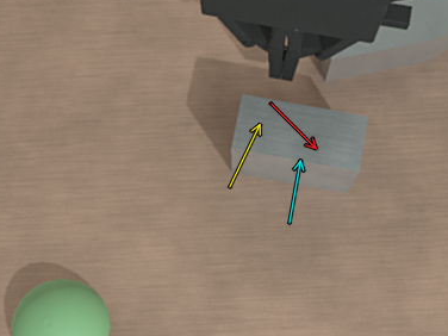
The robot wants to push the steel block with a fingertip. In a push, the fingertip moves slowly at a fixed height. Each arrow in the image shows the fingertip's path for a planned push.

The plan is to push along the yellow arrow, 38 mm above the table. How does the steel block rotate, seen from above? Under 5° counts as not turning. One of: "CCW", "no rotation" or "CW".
CW
